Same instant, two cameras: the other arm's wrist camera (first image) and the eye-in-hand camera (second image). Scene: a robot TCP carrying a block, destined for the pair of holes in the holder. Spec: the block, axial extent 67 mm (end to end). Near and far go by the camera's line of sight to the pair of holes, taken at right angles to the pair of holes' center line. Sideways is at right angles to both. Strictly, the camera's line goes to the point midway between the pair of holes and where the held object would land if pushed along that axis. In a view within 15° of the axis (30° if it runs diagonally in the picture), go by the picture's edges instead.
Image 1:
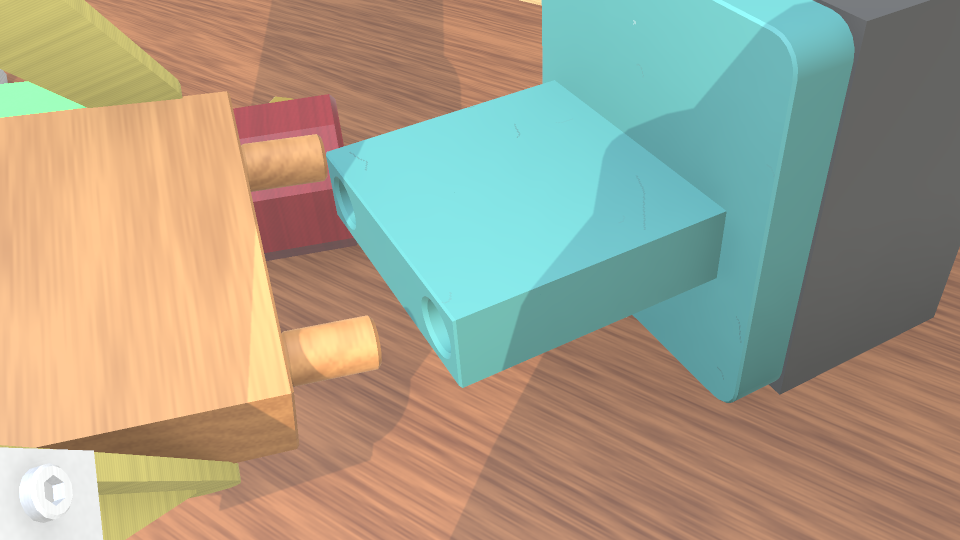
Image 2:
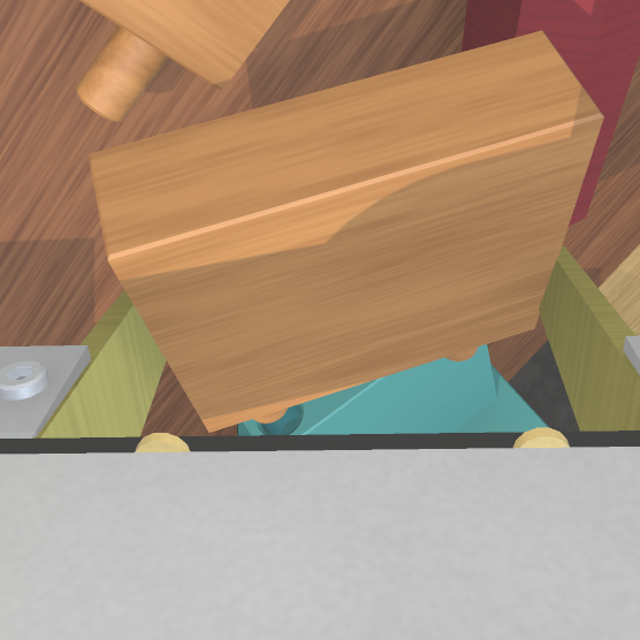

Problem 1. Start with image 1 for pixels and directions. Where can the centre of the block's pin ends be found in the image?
[347, 242]
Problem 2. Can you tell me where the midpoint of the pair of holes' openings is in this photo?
[386, 260]
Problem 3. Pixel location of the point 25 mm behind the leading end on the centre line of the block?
[189, 269]
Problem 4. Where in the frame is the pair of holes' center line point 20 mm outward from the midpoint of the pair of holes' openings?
[274, 300]
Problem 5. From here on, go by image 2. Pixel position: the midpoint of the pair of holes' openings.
[356, 358]
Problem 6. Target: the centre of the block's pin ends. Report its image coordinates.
[363, 373]
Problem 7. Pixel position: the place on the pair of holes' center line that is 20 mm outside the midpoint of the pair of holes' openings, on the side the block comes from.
[331, 312]
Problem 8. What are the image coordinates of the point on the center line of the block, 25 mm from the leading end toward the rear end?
[358, 309]
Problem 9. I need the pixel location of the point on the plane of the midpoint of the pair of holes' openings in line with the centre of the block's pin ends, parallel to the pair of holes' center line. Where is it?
[370, 386]
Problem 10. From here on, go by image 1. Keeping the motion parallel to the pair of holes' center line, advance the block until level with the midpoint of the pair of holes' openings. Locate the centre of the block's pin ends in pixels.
[383, 229]
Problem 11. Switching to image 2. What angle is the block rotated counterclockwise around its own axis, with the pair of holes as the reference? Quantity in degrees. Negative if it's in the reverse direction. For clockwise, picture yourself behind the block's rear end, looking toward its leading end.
-16
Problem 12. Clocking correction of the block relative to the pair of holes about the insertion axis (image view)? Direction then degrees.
CCW 16 deg
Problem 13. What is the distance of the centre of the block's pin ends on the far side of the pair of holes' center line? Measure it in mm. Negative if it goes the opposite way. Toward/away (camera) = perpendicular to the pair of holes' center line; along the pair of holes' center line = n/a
-7.5
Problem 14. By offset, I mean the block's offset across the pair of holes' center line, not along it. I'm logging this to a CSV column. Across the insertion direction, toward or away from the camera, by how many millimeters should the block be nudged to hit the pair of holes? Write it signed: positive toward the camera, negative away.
-7.5
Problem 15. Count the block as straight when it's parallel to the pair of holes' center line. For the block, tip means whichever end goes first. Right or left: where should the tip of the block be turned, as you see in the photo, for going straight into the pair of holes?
right
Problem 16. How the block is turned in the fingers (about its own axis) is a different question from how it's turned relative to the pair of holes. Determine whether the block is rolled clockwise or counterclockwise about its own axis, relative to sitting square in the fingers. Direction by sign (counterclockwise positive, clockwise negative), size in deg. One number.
+18
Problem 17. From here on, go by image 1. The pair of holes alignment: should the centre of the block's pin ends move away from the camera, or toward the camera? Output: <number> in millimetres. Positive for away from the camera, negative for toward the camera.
+5.6
